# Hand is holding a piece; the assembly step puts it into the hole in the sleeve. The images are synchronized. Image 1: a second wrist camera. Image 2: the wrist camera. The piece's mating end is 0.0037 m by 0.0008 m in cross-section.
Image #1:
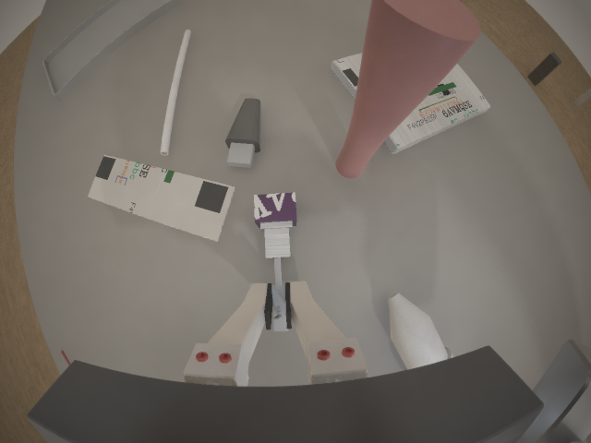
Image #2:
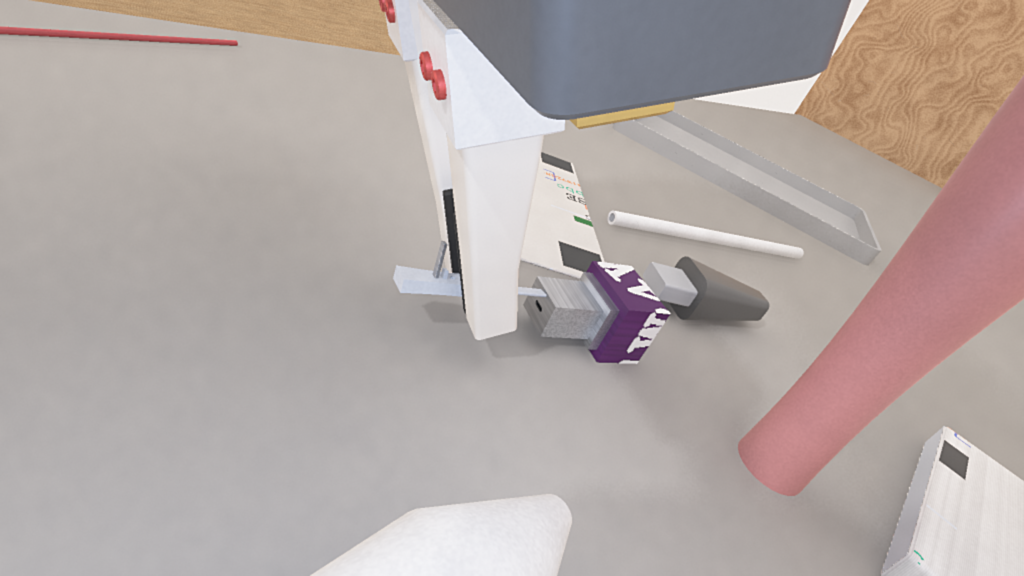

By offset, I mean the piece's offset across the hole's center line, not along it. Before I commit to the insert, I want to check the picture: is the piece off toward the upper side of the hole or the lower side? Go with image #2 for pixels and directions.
It's off toward the upper side in the picture.
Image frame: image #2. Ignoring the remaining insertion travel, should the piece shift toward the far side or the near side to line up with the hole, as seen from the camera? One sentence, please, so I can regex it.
It should shift toward the far side.
